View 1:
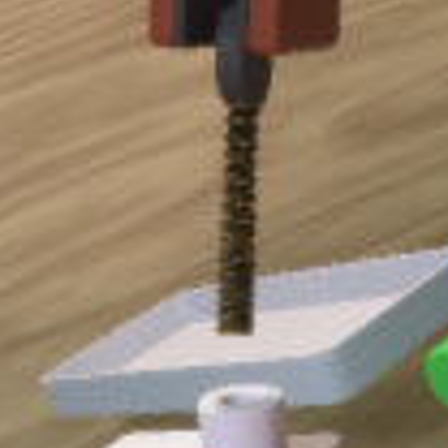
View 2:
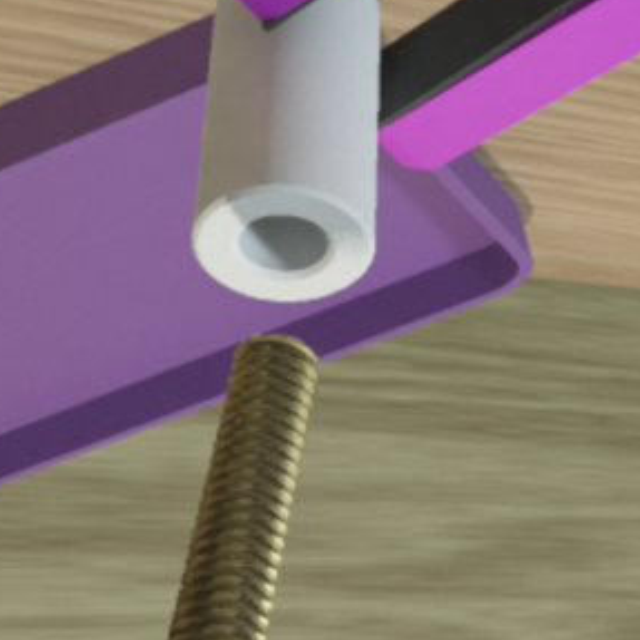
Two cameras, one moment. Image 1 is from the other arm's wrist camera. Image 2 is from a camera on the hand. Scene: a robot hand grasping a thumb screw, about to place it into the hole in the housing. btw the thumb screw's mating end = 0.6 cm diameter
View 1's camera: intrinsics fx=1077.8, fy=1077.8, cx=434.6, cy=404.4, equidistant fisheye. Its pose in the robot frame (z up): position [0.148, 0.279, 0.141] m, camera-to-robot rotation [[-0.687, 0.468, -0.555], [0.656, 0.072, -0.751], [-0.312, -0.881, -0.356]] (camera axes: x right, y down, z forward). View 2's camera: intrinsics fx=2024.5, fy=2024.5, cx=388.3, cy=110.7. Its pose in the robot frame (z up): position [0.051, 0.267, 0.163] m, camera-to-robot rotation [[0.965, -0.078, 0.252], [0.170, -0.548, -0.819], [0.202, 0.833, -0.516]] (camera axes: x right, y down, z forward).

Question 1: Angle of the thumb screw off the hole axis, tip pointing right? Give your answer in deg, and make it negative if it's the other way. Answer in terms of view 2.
7.4
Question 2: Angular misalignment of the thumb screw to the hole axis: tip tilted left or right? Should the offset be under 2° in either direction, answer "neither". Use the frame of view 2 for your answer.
Right
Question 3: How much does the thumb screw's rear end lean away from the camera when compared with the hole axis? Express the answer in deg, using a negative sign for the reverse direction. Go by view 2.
-0.1
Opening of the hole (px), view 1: [240, 397]
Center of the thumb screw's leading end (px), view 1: [235, 333]
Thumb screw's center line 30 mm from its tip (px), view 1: [242, 125]
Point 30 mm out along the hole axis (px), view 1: [224, 195]
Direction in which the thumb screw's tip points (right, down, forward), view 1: [-0.06, 0.97, 0.23]
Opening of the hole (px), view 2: [283, 248]
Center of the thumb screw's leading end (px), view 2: [278, 358]
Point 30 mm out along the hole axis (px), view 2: [259, 626]
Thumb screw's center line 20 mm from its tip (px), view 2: [220, 617]
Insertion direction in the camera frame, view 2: [0.01, -0.73, 0.68]
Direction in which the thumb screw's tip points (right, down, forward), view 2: [0.14, -0.72, 0.68]
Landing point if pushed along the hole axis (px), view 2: [285, 246]
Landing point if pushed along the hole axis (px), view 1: [240, 397]
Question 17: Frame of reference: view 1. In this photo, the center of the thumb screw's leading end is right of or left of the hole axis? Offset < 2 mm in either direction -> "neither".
neither
